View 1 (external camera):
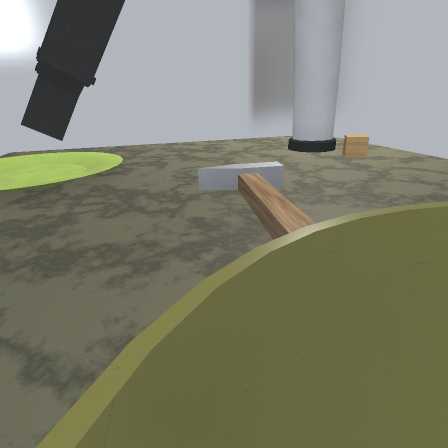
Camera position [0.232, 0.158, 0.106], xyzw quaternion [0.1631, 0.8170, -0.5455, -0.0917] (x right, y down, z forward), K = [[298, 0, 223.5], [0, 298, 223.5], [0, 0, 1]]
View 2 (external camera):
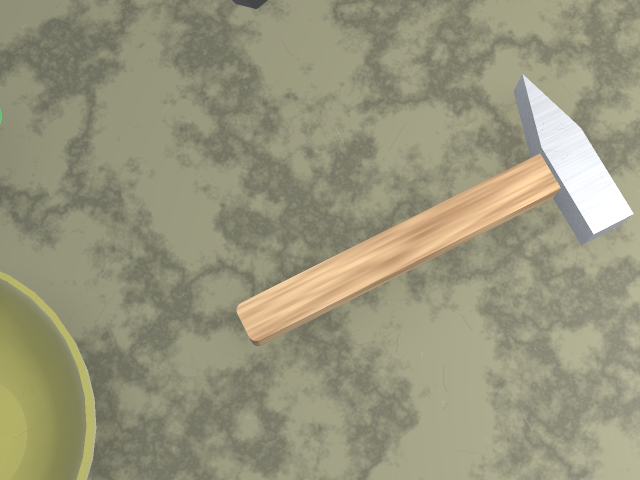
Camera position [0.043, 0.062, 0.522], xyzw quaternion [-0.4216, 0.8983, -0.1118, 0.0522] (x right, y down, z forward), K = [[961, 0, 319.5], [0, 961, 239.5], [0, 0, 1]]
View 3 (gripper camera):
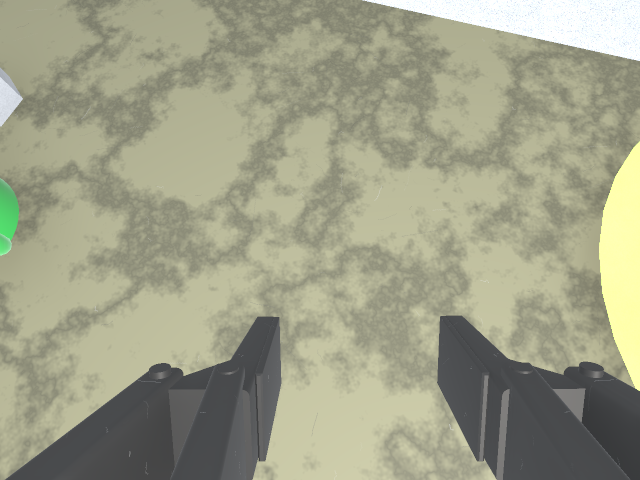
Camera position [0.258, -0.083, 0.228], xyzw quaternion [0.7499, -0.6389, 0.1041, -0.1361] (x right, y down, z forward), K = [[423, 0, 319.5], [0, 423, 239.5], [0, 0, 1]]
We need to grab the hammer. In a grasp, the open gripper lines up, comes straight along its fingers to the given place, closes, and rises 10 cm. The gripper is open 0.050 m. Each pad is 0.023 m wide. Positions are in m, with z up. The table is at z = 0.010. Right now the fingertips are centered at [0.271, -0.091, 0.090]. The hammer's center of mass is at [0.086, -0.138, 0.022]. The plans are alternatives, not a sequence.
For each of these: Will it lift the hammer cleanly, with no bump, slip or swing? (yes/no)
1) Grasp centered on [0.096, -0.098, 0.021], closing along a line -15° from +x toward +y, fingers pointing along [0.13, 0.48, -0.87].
yes
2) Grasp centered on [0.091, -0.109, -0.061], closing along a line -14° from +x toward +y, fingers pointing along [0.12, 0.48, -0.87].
no
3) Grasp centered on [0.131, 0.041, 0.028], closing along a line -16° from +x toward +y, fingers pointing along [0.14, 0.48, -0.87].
no
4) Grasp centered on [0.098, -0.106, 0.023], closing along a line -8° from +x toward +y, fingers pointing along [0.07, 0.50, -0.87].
yes
